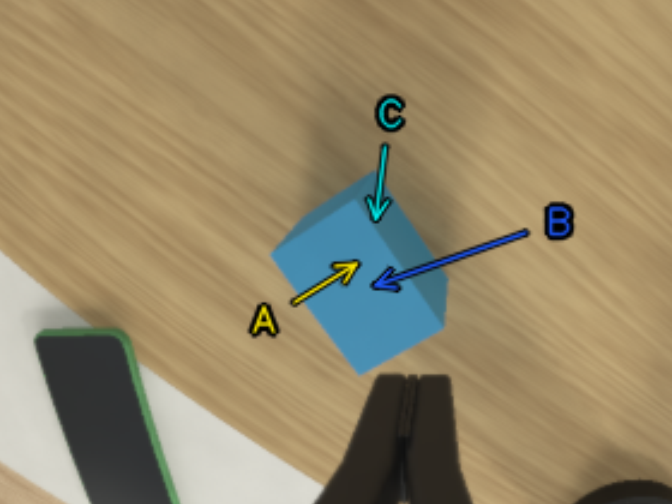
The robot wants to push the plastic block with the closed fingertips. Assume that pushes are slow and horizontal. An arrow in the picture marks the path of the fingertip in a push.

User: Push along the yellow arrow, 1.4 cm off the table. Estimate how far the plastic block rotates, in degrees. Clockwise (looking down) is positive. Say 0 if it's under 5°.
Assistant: 0

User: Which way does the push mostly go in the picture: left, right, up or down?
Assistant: right

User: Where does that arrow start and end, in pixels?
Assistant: From (294, 302) to (355, 264)
